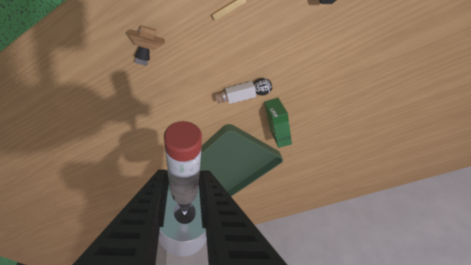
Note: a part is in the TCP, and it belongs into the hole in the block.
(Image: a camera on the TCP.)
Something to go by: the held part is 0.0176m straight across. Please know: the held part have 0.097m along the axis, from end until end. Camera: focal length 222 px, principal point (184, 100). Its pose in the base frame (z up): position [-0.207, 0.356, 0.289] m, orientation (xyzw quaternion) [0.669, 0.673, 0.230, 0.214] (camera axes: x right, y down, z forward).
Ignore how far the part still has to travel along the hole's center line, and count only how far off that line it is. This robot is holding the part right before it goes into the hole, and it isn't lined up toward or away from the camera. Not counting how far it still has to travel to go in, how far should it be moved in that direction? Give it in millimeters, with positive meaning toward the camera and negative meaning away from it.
-5.0 mm
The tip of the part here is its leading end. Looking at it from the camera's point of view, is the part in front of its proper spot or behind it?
front
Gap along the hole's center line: 10.5 mm
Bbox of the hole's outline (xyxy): [173, 200, 195, 224]
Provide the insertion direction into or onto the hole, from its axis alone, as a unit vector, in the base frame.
[1.00, 0.00, -0.09]
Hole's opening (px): (184, 212)
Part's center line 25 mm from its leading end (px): (184, 199)
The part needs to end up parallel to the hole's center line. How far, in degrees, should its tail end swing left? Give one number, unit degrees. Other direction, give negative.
-1
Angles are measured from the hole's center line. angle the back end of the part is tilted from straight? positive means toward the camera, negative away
+2°
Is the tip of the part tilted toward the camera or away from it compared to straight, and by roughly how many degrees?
Away from the camera, 2°
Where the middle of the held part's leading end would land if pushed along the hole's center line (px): (184, 218)
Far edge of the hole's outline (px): (185, 200)
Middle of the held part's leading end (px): (184, 213)
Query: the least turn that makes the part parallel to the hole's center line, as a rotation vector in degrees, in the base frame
[0, -2, -1]
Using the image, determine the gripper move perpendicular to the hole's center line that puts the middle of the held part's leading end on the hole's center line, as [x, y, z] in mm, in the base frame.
[-0.5, 0.3, -5.0]
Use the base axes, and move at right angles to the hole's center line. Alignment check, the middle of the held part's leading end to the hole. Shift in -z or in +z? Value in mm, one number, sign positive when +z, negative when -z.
-5.0
